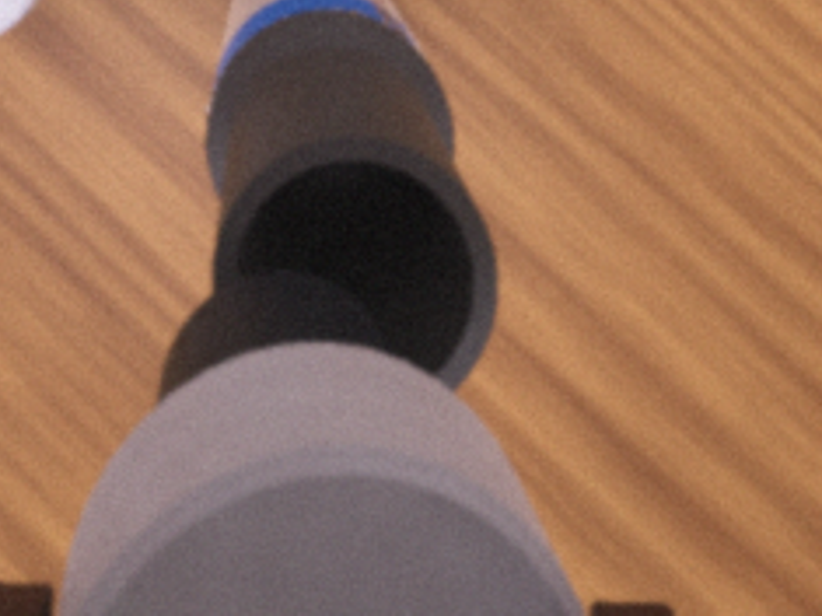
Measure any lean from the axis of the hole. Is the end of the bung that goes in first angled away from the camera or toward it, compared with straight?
away
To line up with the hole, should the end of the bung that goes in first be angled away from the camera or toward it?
toward
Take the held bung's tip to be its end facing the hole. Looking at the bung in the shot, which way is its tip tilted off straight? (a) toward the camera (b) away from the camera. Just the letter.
b
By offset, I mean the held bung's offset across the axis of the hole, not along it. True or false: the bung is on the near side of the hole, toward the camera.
False
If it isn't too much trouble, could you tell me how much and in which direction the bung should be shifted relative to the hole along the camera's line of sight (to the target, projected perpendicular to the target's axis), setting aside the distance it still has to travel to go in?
6.9 mm toward the camera
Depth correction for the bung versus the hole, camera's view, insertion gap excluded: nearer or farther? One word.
nearer
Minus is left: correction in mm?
9.0 mm
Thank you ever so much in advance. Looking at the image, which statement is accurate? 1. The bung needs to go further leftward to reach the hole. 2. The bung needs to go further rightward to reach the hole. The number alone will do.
2
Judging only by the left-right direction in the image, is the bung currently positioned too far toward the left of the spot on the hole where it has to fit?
Yes
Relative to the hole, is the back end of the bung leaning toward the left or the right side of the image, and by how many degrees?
Toward the right side, 5.4 degrees
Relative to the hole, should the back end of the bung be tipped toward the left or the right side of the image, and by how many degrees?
Toward the left side, 5.4 degrees
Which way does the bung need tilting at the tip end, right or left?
Right
